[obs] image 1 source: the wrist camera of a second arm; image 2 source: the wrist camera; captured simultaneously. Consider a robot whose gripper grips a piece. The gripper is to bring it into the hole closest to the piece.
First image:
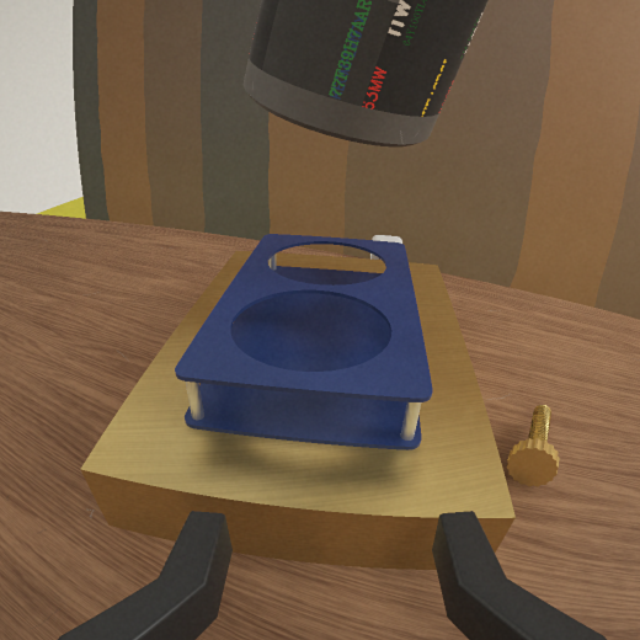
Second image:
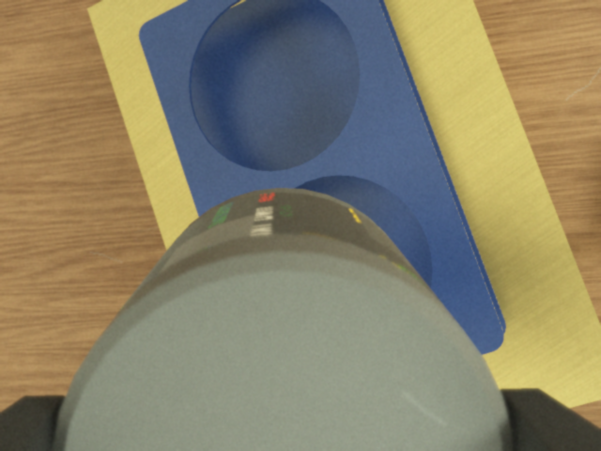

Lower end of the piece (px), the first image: (337, 105)
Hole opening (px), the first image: (311, 324)
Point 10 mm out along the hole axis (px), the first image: (311, 302)
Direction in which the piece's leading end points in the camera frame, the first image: [-0.27, 0.65, 0.71]
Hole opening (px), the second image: (337, 268)
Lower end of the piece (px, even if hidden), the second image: (283, 318)
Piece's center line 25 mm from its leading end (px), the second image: (283, 356)
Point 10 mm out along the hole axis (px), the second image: (330, 270)
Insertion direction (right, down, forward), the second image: [0.31, 0.00, 0.95]
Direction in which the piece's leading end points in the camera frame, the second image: [-0.03, -0.16, 0.99]
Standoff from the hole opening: 8.70 cm
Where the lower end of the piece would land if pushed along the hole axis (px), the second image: (365, 286)
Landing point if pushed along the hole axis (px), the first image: (326, 336)
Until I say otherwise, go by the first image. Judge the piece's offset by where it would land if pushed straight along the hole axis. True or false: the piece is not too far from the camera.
True
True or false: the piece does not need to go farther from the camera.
False
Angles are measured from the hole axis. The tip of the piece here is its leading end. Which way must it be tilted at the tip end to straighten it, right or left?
right
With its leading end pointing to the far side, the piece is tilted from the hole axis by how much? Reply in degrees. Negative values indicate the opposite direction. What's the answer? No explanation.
17
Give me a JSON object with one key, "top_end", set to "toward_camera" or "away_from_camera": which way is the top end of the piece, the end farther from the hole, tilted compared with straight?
{"top_end": "toward_camera"}
